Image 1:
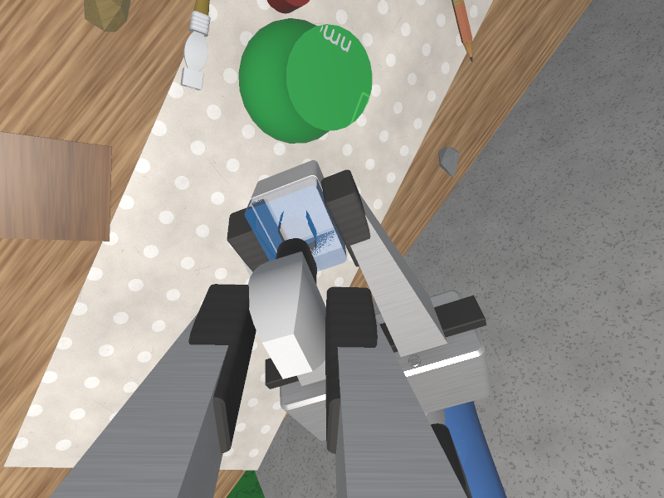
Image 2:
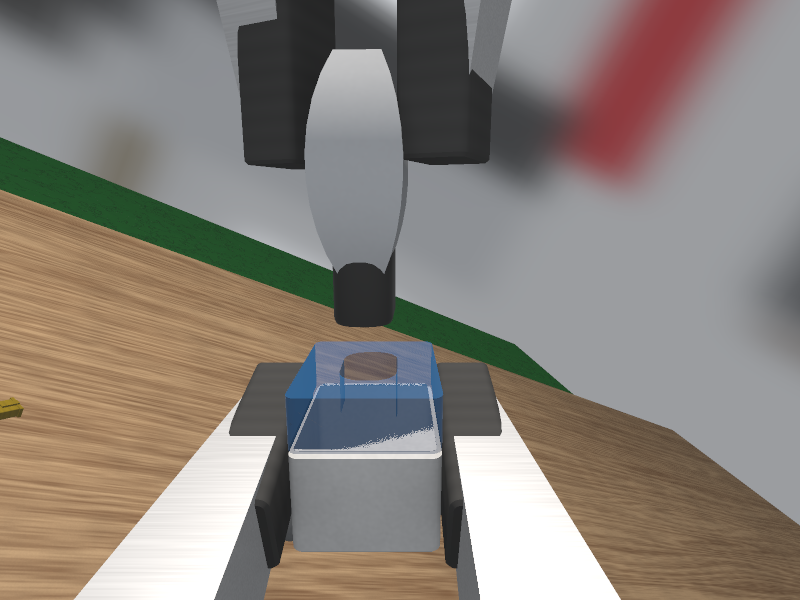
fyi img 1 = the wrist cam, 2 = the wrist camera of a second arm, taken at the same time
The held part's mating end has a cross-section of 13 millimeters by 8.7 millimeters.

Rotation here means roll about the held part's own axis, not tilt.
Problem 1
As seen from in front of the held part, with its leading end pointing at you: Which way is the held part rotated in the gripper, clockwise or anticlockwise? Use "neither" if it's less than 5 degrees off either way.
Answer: Clockwise
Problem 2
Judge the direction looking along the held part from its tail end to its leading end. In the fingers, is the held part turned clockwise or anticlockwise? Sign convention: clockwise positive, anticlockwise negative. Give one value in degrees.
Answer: -21
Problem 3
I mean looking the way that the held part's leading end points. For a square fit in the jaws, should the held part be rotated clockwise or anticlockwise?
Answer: Clockwise
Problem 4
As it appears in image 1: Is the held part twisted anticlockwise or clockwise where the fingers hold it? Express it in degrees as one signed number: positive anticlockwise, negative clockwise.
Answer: 21
